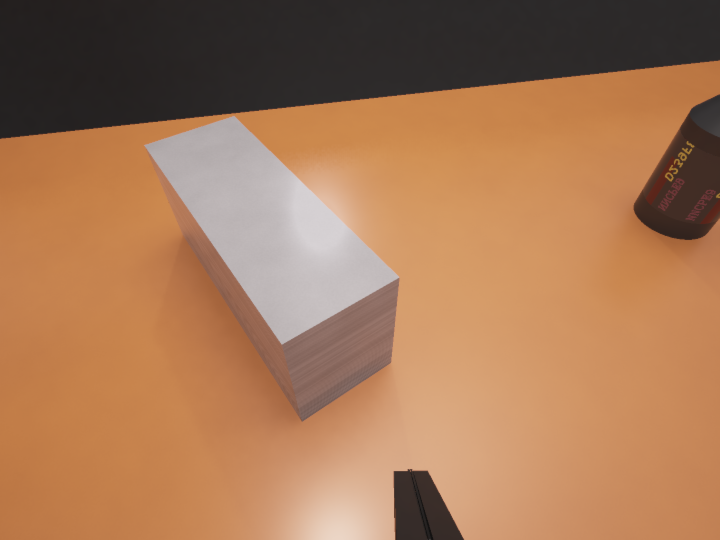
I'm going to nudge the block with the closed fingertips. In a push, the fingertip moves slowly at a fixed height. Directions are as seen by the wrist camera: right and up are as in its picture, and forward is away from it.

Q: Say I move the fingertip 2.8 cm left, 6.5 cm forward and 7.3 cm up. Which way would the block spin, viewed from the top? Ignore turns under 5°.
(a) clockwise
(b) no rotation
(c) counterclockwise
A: c

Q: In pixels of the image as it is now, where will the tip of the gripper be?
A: (333, 267)

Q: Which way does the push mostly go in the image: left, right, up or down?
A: up

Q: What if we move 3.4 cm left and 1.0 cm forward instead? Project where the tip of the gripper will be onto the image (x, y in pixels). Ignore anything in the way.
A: (308, 477)

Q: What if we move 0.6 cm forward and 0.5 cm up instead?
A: (408, 467)

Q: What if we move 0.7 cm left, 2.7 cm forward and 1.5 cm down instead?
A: (382, 494)
